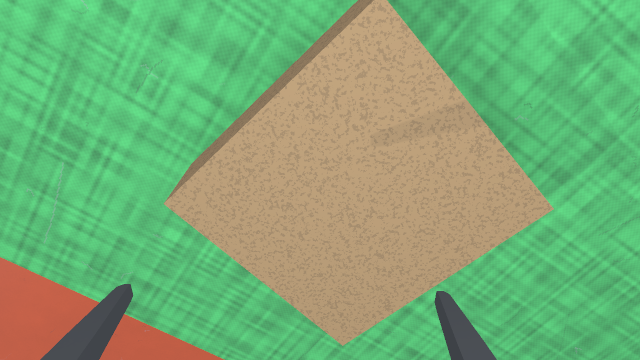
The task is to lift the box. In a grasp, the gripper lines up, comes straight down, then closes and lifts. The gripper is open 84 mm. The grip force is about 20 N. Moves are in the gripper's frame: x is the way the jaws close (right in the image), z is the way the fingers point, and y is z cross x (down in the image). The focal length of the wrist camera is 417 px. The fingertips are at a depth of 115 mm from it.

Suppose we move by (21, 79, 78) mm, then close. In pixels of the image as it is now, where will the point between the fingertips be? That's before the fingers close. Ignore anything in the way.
(340, 307)

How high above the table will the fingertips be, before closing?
23 mm

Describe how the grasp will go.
It slips out as the fingers close.

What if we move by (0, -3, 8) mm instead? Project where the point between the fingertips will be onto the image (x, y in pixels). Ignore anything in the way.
(285, 266)

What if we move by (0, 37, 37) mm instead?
(295, 300)
